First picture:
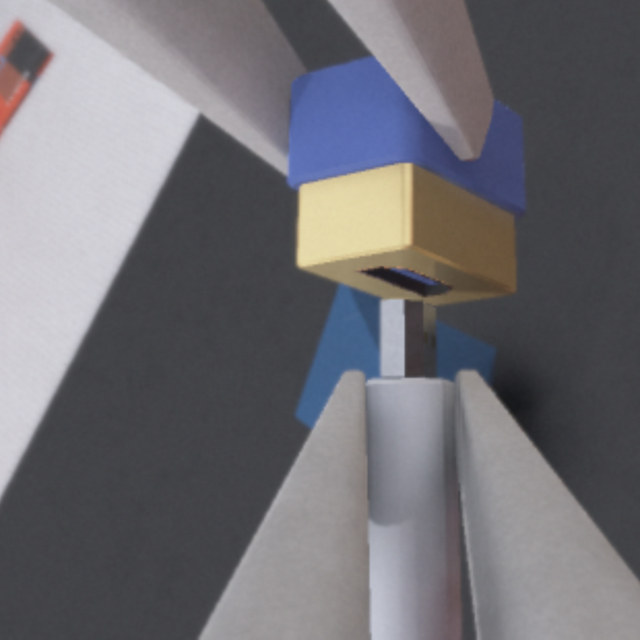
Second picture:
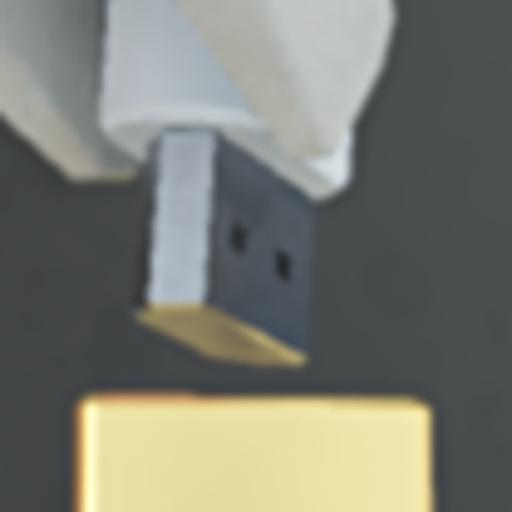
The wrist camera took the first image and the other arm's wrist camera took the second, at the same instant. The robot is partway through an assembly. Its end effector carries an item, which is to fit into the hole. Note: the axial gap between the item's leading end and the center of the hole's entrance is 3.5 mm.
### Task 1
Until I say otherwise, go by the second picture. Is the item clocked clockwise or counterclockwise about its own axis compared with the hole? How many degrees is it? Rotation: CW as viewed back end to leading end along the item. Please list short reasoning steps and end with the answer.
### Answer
Across its leading end, its midline runs from (171, 337) to (255, 336)
Matched to the hole, that would run from (167, 333) to (258, 340)
So it's rolled about 23° clockwise
Answer: Clockwise, 23 degrees

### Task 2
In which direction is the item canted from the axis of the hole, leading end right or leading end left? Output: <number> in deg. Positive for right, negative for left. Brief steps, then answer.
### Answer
Leading end at (213, 337)
10 mm back along its center line: (226, 143)
If it were straight, that would be at (214, 138)
The difference has a component of 11.9 px right
At about 19.93 px/mm, that's 11.9 / 19.93 = 0.6 mm
Its back end leans asin(0.6 / 10) = 3° that way, so its leading end points left
Answer: -3

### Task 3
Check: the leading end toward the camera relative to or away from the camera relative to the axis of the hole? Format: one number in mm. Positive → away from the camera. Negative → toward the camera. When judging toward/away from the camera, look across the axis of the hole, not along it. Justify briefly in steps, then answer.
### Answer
The second picture: leading end at (213, 337), hole at (246, 410)
The first picture: leading end at (410, 303), hole at (410, 281)
Let g be the gap along the axis, d the offset away from the second picture's camera, and s the offset to the right in the second picture
s ≈ -1.7 mm
In the second picture it looks 3.6 mm out along the axis: 1.0 g - 0.04 d = 3.6
In the first picture it looks 0.0 mm across the axis (right is positive): 0.53 d - 0.85 s = 0.0
Solving: g = 3.5 mm, d = -2.7 mm
Answer: -2.7

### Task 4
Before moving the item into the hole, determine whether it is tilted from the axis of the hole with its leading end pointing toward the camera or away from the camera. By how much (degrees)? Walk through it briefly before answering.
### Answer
Leading end at (213, 337)
10 mm back along its center line: (226, 143)
If it were straight, that would be at (214, 138)
The difference has a component of 3.1 px away from the camera
At about 2.58 px/mm, that's 3.1 / 2.58 = 1.2 mm
Its back end leans asin(1.2 / 10) = 7° that way, so its leading end points toward the camera
Answer: Toward, 7 degrees
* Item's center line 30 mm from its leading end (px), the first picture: (414, 573)
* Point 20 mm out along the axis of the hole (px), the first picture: (410, 450)
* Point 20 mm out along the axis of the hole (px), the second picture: (248, 20)
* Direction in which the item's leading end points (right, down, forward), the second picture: [-0.08, 0.95, -0.30]
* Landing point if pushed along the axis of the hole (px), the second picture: (213, 407)
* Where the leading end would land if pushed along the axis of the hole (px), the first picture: (410, 274)

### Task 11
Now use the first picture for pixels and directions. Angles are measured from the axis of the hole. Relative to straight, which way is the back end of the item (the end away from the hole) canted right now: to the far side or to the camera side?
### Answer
Far side

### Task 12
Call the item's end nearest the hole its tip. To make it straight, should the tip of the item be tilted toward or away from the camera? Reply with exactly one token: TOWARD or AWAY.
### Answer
AWAY
